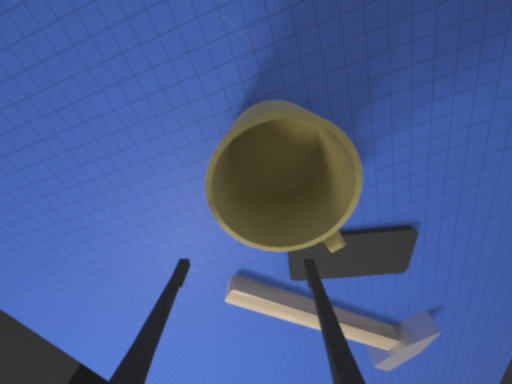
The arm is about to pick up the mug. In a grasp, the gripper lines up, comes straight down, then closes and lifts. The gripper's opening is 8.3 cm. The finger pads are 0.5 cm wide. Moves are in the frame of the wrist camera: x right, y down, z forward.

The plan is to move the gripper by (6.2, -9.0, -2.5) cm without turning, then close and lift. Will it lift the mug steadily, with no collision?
Yes.

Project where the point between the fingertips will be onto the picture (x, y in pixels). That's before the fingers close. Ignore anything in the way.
(345, 128)

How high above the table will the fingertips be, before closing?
4.7 cm
